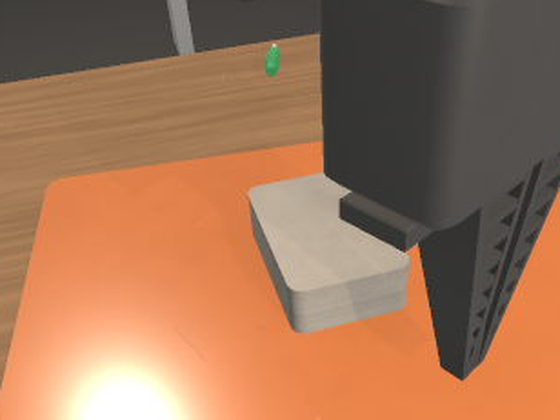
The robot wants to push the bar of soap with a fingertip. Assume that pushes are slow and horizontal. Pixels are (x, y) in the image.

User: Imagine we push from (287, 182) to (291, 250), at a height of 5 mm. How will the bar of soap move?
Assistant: It slides, and turns counterclockwise by about 30° (seen from above).
